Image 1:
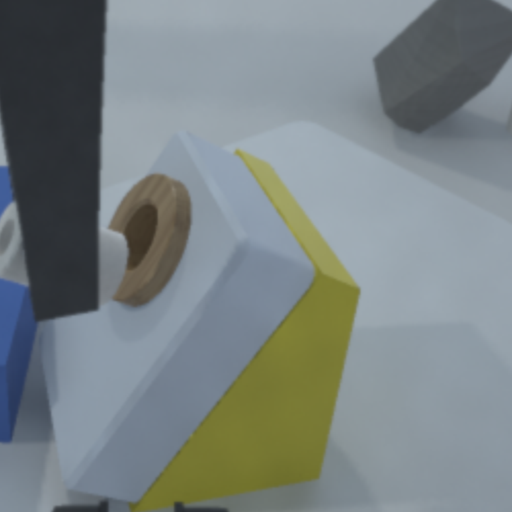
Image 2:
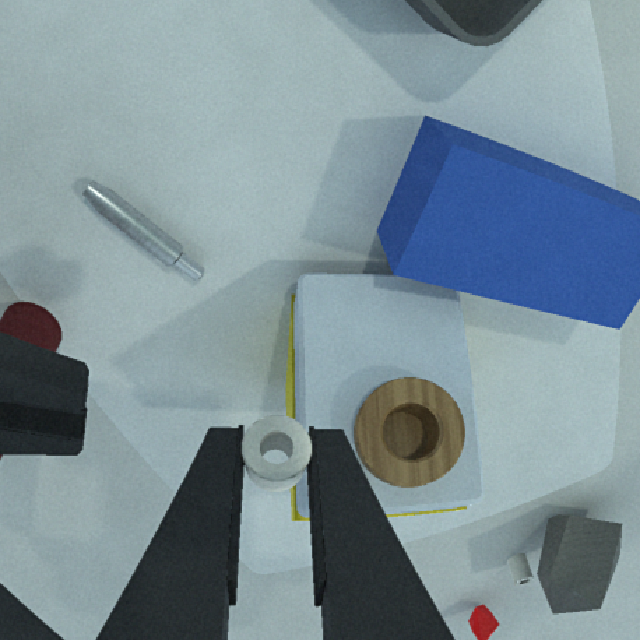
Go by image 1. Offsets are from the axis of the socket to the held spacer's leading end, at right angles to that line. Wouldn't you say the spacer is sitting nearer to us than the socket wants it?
Yes
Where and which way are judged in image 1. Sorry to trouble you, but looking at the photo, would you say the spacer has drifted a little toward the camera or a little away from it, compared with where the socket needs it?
toward
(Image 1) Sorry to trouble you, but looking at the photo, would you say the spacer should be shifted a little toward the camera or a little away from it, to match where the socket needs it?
away
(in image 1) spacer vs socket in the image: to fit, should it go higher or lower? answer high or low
high
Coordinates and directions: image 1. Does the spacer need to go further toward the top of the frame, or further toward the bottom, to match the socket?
Further toward the top
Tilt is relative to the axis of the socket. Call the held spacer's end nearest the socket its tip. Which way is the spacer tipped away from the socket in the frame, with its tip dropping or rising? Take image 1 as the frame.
rising
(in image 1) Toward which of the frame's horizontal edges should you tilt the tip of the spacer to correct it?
Toward the bottom edge
